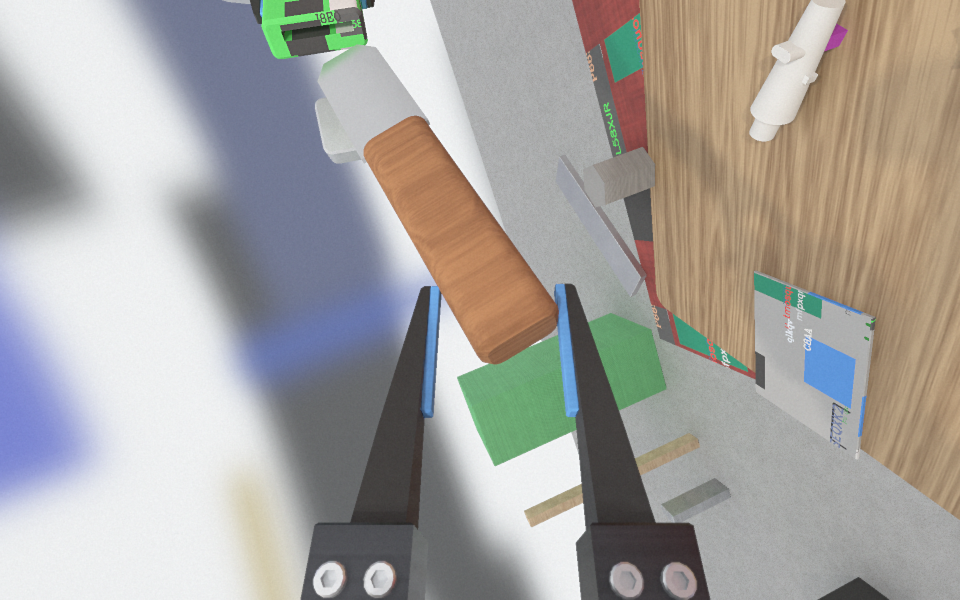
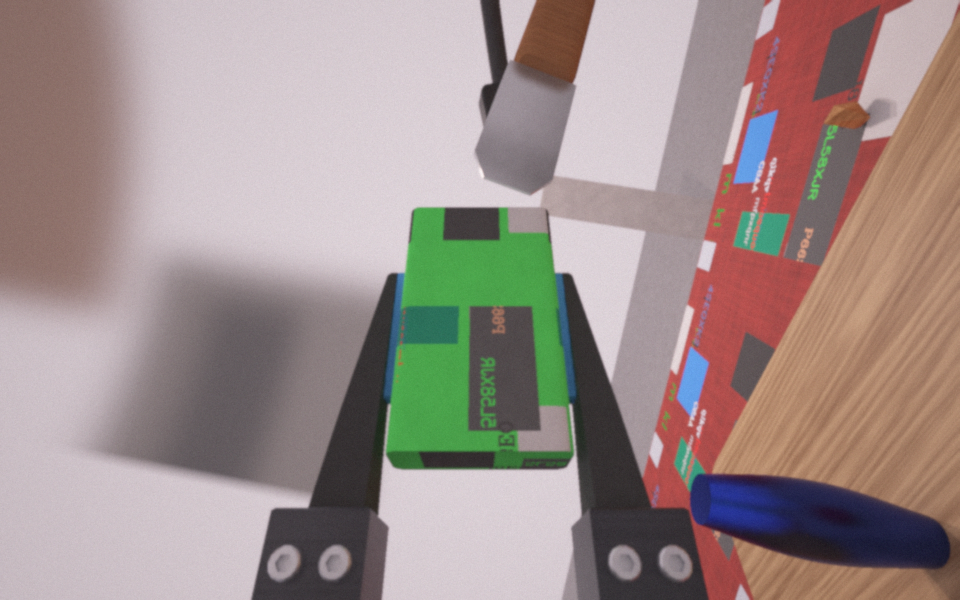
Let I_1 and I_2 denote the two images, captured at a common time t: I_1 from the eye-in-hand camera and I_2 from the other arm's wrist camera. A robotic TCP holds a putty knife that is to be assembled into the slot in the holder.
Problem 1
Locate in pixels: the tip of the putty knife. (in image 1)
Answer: (340, 55)

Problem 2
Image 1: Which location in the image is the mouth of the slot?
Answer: (318, 31)

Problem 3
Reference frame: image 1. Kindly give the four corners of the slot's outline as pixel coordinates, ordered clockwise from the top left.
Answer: (280, 31), (351, 20), (354, 30), (284, 41)

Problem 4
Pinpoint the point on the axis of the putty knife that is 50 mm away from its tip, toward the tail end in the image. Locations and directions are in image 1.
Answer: (392, 135)

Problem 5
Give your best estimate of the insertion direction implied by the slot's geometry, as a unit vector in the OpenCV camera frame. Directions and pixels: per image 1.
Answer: [-0.22, -0.81, 0.54]

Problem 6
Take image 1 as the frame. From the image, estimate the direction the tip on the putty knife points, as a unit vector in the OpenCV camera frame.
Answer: [-0.46, -0.75, 0.48]

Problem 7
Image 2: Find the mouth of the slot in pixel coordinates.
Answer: (483, 225)

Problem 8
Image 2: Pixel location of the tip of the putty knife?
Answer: (506, 186)

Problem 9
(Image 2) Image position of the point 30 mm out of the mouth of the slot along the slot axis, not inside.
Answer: (483, 153)

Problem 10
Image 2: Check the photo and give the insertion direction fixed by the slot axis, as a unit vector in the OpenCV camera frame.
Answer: [0.00, 0.84, -0.55]

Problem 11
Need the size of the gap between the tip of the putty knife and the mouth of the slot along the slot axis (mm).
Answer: 11.3 mm

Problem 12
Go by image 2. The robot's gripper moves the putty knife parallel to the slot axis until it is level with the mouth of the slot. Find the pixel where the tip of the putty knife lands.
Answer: (508, 215)

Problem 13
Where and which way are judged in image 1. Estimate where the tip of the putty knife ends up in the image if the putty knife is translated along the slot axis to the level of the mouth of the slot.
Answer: (339, 39)

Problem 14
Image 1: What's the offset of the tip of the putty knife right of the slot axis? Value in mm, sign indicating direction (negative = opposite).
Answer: +7.2

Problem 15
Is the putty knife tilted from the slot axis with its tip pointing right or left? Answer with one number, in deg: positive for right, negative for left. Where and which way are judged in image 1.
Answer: -15

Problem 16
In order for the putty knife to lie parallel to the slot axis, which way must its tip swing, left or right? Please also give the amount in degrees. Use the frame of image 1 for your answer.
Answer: Right, 15°

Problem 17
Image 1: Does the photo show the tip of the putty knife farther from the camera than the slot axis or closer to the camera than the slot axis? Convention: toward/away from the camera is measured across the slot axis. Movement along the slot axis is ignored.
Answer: Farther

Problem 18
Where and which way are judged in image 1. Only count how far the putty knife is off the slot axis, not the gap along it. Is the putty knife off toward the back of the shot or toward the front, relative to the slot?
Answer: Toward the back

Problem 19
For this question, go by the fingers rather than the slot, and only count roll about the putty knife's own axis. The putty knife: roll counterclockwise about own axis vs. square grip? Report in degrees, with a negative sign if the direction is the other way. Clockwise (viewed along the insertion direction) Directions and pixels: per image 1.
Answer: +13

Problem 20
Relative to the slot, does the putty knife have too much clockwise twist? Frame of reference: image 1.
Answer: No.

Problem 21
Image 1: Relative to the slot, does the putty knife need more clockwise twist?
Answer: Yes.

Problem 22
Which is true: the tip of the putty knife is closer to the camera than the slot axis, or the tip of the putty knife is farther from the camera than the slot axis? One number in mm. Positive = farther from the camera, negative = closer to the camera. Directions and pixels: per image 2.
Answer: -3.7

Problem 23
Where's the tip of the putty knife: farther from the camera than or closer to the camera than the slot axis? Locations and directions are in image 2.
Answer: Closer
